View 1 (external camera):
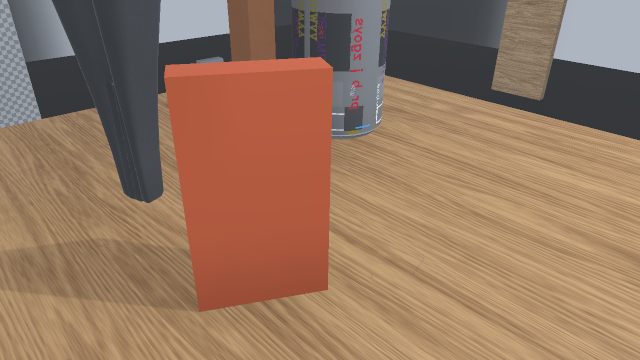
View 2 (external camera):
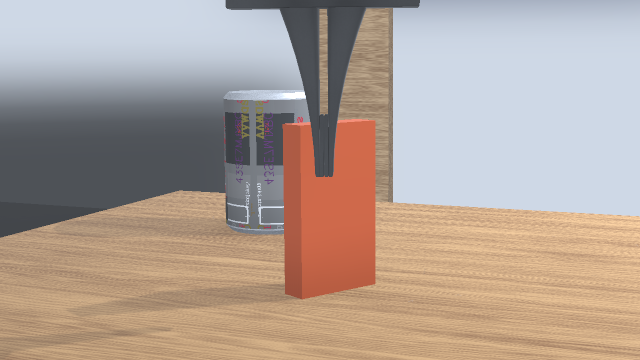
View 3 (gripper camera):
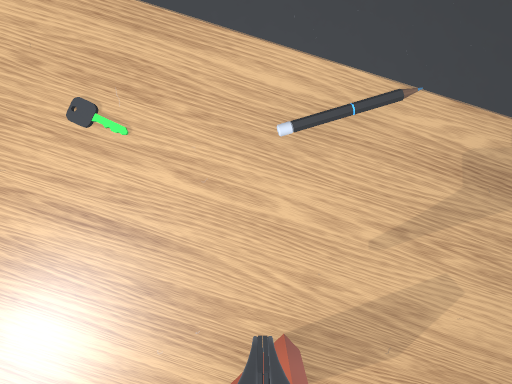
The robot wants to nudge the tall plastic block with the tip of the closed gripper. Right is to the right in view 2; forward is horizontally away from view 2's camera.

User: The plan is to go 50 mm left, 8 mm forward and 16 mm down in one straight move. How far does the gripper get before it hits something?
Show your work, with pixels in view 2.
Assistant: Path of the gripper's tip: [324, 176] to [234, 203]
Height above the table: 76 mm to 60 mm
Nothing is in the way.
Answer: All the way
